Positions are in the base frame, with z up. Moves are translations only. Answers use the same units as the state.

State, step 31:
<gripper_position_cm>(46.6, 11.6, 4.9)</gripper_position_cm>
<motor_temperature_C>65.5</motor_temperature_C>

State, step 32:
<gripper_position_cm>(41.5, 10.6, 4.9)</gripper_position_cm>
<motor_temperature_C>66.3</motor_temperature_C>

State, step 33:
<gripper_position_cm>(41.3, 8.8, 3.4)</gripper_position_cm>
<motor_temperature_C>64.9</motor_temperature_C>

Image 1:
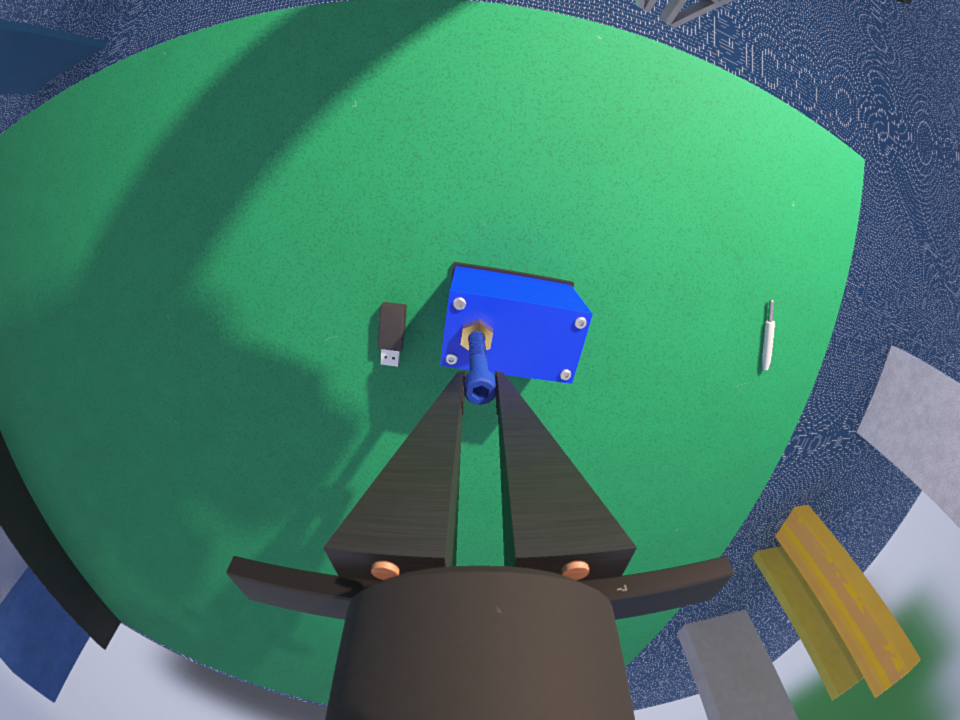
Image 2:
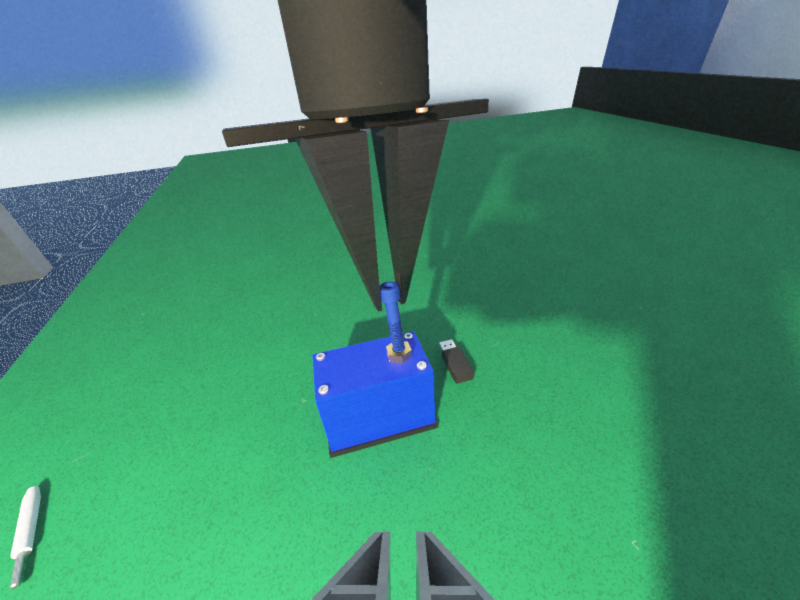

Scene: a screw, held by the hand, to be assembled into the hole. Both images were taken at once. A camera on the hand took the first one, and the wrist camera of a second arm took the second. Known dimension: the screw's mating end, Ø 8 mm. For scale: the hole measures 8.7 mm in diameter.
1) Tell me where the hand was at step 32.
(41.5, 10.6, 4.9)
